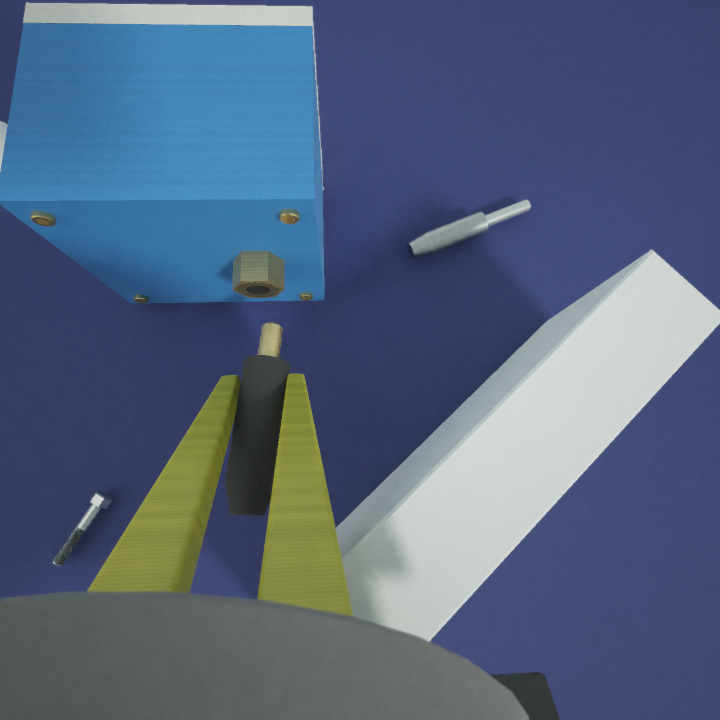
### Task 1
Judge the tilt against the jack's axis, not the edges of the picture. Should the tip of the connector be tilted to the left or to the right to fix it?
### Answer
The tip should be tilted to the left.
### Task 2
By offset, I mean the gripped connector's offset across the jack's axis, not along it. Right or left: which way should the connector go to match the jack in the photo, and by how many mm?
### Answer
Left, 3.7 mm
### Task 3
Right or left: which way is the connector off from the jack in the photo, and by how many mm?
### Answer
Right, 3.7 mm
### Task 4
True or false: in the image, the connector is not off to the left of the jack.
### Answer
True
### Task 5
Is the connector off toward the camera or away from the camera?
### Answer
away from the camera
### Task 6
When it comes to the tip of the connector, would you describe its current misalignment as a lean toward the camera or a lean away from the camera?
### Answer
Away
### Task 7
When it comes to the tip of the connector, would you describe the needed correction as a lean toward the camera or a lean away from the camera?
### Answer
Toward
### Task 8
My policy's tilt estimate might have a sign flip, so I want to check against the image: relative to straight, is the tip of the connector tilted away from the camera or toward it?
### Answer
The tip is tilted away from the camera.
